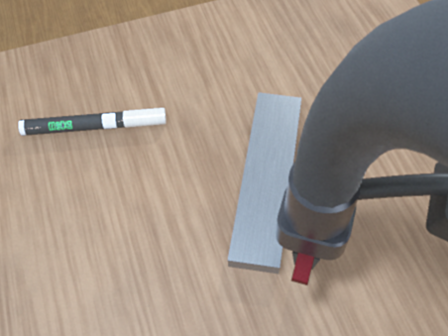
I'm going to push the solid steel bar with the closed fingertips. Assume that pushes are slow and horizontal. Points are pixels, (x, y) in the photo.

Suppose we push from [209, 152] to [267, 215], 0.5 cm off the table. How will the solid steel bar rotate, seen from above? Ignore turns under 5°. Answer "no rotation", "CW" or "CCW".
CCW
